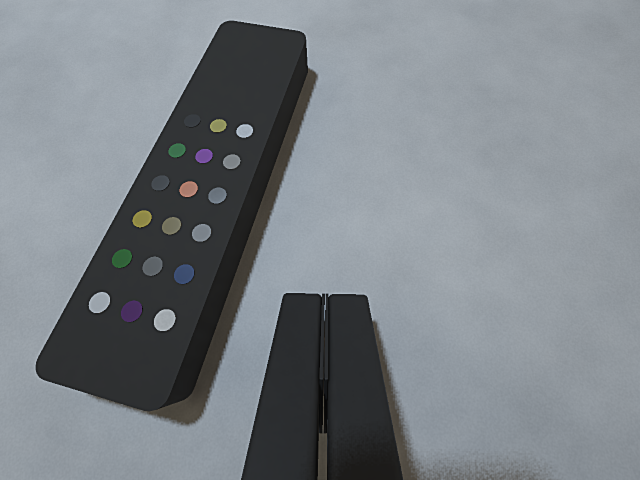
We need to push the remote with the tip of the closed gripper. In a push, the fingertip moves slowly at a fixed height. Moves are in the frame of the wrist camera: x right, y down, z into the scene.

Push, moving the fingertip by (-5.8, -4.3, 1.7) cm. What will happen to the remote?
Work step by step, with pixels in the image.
The push goes from (324, 317) to (183, 203).
In the image, it goes mostly left.
The center of mass is at (208, 176).
The push's line passes below the center of mass.
Pushing left, below the center of mass, turns it clockwise.
Answer: It slides, and turns clockwise by about 25° (seen from above).
